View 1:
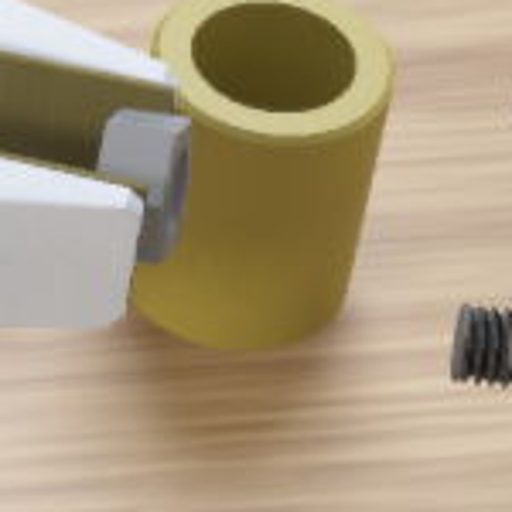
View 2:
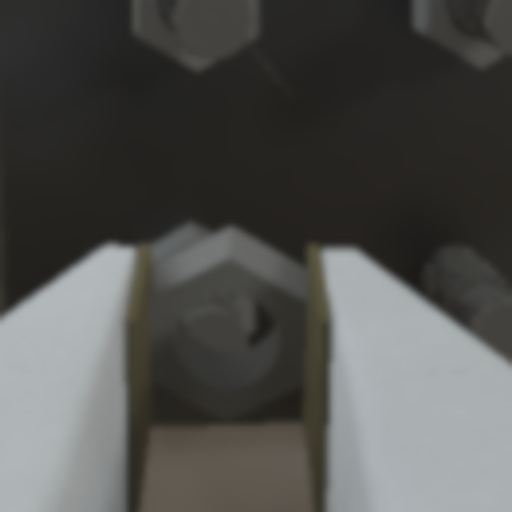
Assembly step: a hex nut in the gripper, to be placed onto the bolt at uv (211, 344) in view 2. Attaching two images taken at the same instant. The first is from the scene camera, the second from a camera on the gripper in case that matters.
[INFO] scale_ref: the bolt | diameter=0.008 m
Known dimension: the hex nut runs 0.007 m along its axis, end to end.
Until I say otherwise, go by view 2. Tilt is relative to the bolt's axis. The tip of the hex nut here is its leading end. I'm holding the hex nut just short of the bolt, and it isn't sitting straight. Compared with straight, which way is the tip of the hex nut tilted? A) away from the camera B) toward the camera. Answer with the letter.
B
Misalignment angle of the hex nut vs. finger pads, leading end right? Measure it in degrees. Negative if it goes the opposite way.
+2
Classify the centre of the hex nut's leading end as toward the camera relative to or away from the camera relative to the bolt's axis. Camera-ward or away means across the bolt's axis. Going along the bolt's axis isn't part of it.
Toward
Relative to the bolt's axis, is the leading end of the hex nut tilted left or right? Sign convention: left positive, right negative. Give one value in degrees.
-11
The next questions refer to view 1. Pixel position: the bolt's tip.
[457, 342]
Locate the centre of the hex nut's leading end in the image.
[177, 191]
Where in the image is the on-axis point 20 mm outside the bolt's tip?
[248, 313]
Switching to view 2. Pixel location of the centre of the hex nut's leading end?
[230, 306]
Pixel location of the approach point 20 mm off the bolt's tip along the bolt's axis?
[234, 413]
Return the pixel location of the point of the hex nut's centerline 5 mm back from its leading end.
[228, 331]
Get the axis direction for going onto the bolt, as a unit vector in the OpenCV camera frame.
[-0.12, -0.30, 0.95]
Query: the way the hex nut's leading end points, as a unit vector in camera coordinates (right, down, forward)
[0.04, -0.42, 0.91]
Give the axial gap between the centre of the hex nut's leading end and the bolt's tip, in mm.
29 mm
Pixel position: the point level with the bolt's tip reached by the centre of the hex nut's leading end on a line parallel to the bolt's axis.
[197, 221]
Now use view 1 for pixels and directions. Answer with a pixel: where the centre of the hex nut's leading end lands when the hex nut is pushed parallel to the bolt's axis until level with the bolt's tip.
[482, 232]
